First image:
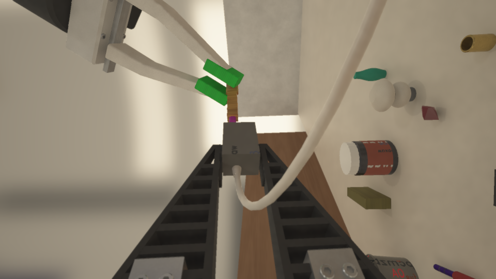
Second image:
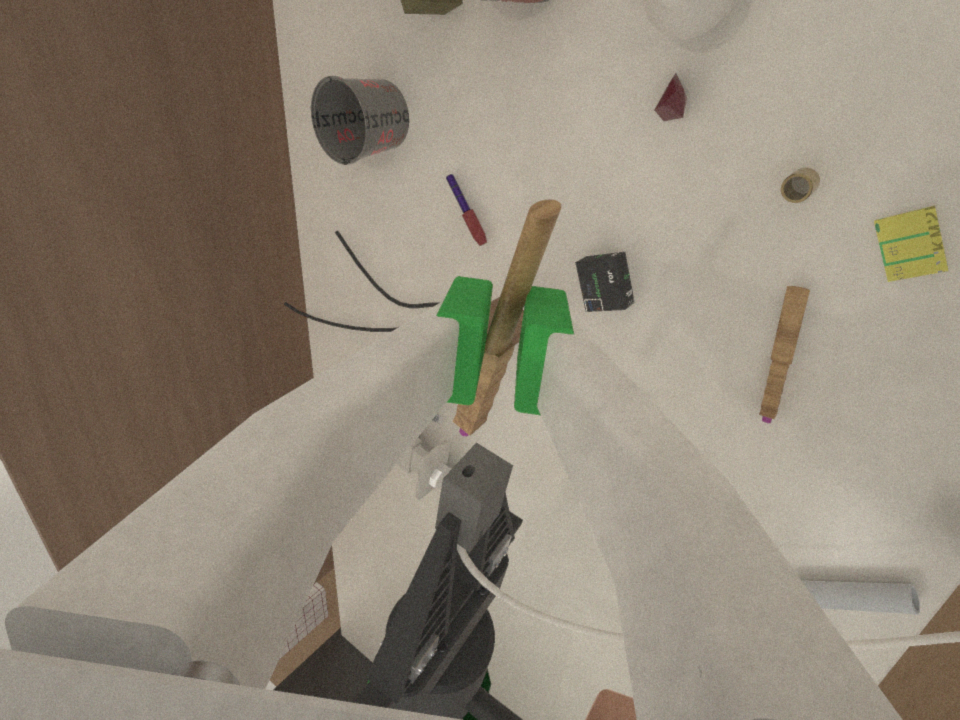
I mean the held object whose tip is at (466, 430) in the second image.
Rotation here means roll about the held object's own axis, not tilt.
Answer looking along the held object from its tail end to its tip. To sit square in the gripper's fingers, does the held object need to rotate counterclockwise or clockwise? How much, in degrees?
counterclockwise, 31°
